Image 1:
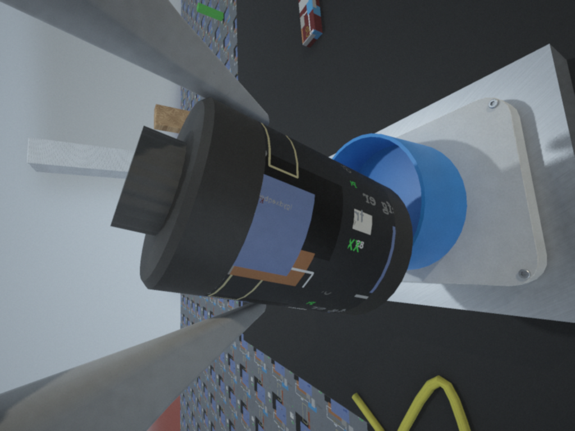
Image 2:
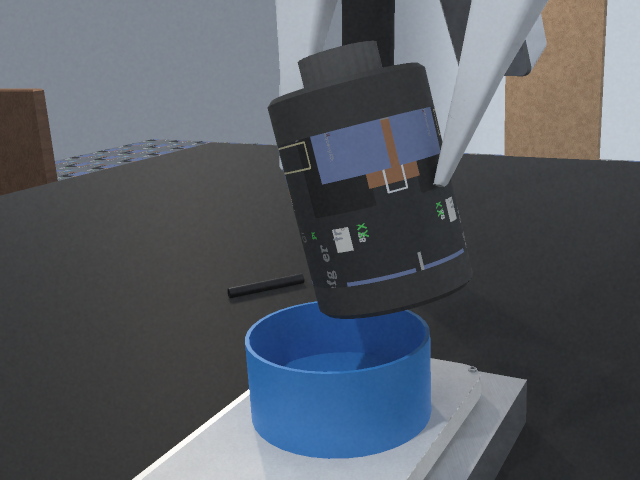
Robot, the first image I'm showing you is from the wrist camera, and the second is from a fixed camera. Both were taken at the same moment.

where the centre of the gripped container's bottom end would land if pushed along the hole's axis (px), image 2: (397, 332)
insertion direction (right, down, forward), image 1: [0.85, 0.02, 0.53]
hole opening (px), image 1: (359, 204)
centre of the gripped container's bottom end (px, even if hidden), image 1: (354, 246)
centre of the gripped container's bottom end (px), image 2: (396, 295)
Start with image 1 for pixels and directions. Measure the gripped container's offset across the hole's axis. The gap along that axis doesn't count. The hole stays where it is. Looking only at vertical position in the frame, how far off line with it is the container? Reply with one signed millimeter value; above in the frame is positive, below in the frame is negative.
-21.2 mm
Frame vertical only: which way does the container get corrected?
Toward the top
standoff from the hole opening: 16.0 mm
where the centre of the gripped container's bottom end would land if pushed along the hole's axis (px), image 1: (377, 245)
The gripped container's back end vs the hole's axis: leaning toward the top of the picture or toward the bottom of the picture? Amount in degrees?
14.4° up
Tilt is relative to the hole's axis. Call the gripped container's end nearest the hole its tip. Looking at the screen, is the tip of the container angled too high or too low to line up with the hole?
Too low
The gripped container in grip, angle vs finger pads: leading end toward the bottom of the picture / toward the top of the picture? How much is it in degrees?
14.4° down
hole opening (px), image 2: (337, 332)
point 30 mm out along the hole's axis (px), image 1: (315, 201)
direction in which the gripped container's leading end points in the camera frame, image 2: [0.24, 0.96, 0.12]
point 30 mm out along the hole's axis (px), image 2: (333, 262)
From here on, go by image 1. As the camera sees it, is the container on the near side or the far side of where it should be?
the near side
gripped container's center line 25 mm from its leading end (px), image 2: (381, 234)
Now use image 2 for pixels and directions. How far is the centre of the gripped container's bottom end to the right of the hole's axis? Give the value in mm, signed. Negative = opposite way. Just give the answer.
24.4
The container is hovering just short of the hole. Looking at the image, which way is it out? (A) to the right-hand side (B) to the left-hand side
A
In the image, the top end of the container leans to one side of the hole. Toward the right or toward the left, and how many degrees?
Toward the left, 11.5°
